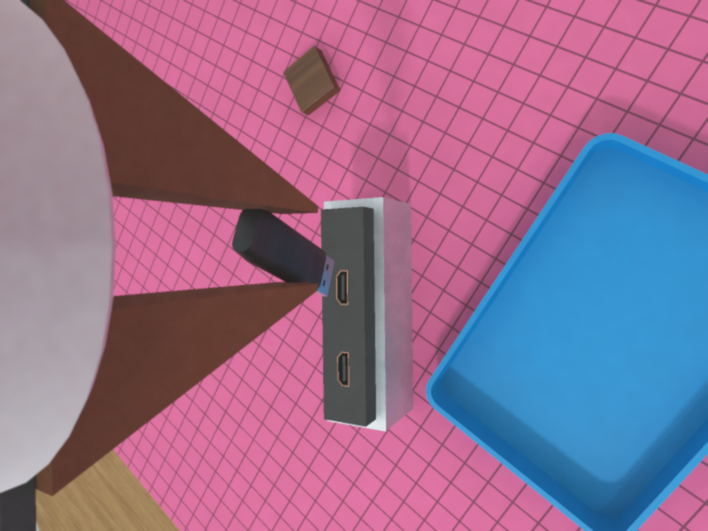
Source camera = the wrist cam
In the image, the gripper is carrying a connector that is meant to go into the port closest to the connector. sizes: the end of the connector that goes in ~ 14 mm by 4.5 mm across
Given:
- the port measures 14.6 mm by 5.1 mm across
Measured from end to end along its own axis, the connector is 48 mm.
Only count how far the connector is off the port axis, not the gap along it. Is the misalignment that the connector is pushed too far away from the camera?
No
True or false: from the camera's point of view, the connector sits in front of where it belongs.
True
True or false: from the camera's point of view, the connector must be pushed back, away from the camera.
True
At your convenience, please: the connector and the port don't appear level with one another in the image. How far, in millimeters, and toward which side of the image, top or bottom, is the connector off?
Toward the top, 4 mm
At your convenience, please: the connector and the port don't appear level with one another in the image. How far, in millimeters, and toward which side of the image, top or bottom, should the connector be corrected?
Toward the bottom, 4 mm
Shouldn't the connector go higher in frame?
No
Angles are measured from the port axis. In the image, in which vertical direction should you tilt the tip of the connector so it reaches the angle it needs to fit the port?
Up
